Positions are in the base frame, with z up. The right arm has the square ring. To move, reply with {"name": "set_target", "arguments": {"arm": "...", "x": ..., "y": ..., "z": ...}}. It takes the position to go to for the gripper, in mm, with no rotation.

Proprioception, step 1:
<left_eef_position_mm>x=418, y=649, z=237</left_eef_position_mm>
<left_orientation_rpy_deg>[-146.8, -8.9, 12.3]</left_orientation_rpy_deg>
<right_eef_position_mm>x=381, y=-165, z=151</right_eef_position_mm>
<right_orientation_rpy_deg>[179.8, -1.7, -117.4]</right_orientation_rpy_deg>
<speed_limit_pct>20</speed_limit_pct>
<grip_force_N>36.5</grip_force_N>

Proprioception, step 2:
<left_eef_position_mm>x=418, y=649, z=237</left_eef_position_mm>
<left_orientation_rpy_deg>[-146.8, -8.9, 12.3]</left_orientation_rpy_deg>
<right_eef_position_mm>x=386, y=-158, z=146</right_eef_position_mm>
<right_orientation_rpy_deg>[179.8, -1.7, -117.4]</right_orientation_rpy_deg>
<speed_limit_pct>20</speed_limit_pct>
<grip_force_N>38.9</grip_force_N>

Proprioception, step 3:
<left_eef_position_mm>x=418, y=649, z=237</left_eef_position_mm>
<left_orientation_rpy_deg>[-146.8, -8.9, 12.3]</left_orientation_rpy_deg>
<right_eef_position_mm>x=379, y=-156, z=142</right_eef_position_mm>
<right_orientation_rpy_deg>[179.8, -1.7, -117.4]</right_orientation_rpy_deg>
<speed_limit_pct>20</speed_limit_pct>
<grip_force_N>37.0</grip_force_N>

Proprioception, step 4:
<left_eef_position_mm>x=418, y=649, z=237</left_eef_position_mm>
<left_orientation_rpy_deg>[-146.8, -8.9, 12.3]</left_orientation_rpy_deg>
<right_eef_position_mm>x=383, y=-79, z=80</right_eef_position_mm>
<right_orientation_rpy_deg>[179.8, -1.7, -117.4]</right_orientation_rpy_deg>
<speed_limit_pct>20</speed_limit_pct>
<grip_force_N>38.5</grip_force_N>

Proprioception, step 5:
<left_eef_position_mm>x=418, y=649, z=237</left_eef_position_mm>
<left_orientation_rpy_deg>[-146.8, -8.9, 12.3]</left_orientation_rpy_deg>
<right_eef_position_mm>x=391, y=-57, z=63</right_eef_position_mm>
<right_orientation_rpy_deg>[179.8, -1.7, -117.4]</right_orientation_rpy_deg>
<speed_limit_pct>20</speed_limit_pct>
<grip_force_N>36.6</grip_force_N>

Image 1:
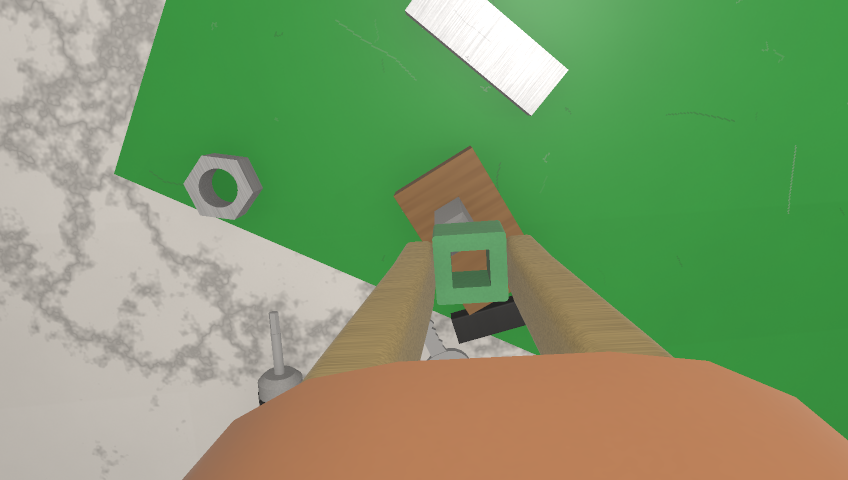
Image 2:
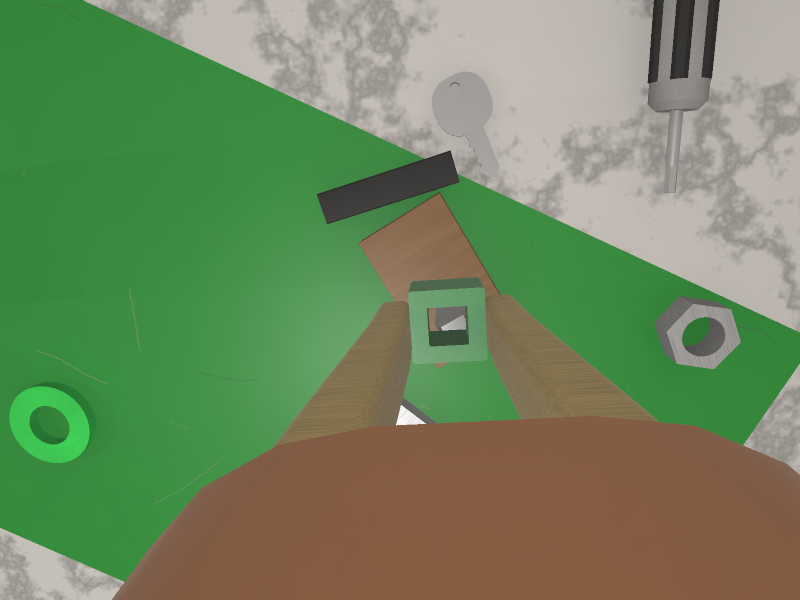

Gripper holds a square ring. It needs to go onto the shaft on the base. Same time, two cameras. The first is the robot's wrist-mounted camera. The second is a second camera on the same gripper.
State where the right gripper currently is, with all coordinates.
x=391, y=-57, z=63
